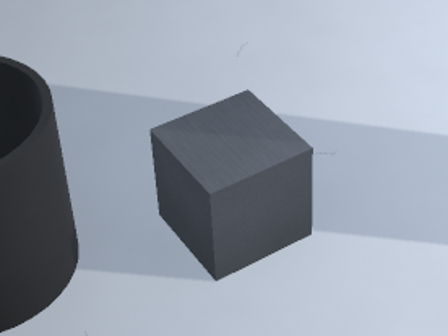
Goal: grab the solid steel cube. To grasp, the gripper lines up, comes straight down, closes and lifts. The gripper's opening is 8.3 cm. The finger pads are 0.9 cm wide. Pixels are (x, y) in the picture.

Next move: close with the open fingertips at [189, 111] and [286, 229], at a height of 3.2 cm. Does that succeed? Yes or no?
Yes
